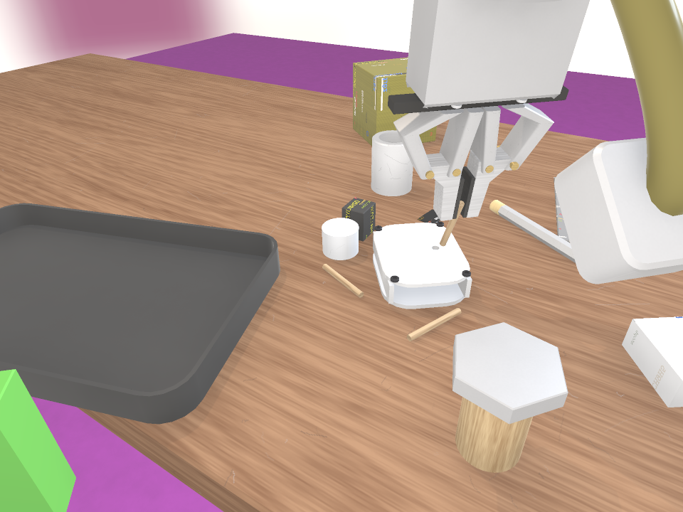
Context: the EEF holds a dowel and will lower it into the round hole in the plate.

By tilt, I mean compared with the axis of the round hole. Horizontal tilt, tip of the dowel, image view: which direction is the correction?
Right
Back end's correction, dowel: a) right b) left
b
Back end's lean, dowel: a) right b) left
a
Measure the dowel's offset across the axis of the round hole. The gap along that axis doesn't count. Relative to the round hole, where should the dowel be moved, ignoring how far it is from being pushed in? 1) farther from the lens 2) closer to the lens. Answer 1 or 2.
1
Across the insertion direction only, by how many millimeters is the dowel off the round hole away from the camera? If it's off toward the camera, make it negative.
-9 mm
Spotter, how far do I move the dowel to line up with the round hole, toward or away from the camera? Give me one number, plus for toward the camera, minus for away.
-9 mm
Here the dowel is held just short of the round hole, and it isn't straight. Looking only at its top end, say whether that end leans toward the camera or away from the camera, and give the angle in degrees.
Toward the camera, 21°
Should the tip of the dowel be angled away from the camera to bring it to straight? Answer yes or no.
no
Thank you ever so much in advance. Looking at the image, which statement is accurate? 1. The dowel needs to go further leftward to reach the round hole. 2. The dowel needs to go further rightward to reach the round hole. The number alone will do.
1
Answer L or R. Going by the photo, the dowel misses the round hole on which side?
R
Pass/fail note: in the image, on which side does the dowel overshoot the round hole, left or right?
Right
